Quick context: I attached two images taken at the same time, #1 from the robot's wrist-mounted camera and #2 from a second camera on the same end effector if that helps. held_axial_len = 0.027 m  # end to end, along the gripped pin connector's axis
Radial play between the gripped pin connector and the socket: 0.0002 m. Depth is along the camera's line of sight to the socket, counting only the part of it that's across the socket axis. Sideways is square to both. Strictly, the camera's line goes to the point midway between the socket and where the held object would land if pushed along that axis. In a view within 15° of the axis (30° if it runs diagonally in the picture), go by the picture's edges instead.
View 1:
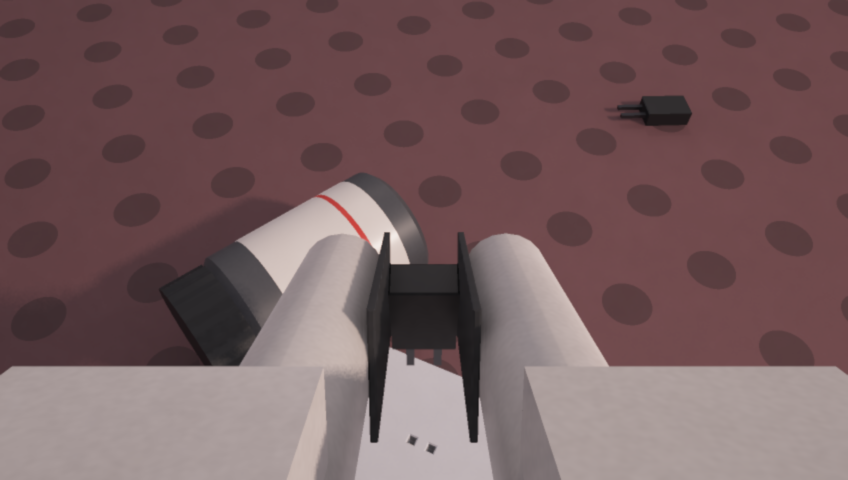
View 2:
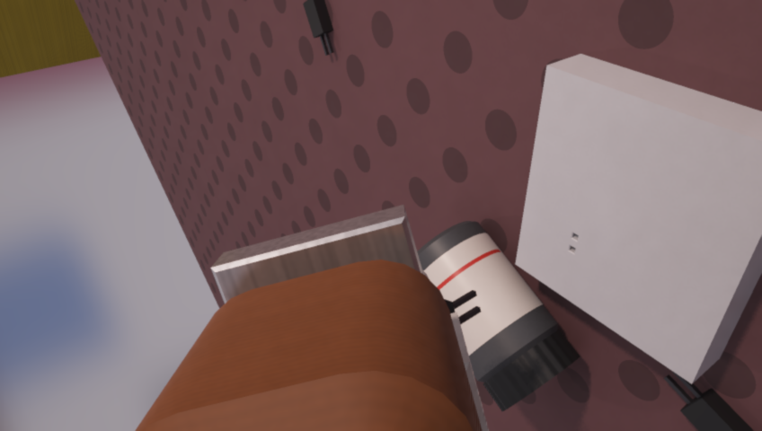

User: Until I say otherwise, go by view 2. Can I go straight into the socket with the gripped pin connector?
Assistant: Not yet. Turn the gripped pin connector 24 deg clockwise, as seen from its back end. Then slide it straight in.
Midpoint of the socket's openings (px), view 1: x=421, y=444
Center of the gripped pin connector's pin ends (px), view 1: x=423, y=361
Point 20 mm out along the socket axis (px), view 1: x=422, y=410
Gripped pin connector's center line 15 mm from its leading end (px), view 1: x=423, y=319
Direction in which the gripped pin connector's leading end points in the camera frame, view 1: [0.00, 0.63, 0.78]
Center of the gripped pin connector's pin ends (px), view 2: x=476, y=300
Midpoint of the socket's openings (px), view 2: x=573, y=243
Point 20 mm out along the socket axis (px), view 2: x=530, y=268
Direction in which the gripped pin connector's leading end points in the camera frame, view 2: [0.80, -0.37, 0.47]
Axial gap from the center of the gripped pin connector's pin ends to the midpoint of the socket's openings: 42.6 mm
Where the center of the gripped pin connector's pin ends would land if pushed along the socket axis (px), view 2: x=573, y=243
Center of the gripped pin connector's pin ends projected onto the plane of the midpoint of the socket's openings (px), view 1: x=421, y=444

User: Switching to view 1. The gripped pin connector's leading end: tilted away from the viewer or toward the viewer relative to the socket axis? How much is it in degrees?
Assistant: 0 deg
